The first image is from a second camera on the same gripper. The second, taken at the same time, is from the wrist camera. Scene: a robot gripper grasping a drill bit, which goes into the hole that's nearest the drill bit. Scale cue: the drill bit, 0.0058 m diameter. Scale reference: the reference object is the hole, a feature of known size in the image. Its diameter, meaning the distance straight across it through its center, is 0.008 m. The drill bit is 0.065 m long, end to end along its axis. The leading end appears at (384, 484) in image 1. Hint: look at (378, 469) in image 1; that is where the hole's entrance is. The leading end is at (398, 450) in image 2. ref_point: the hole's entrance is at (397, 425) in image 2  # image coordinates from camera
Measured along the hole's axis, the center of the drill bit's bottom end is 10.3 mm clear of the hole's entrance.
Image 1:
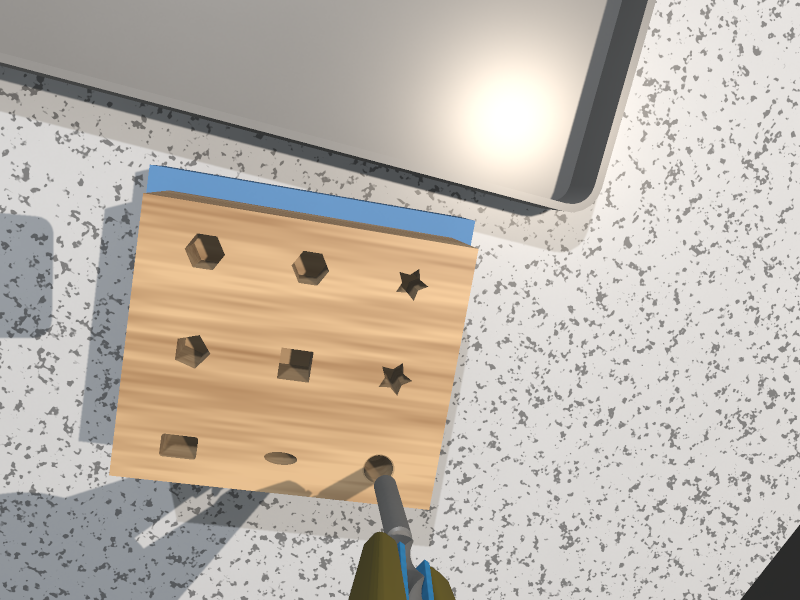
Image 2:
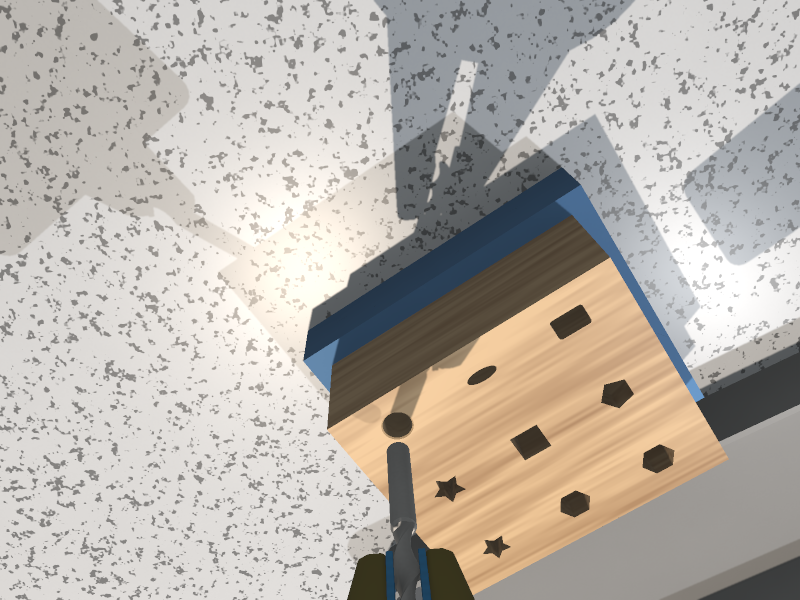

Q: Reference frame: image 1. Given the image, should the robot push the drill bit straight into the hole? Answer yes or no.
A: Yes. It's lined up and straight, so push it straight in.

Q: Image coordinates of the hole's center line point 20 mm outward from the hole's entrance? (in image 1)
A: (386, 502)

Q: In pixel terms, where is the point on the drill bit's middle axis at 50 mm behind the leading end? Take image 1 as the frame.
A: (413, 594)

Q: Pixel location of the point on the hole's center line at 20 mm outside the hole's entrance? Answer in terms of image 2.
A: (401, 472)

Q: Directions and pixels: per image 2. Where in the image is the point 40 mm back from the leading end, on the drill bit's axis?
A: (406, 566)

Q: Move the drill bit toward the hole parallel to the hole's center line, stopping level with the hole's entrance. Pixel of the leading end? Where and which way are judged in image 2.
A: (396, 427)

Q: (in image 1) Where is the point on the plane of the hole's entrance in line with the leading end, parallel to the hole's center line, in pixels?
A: (380, 469)
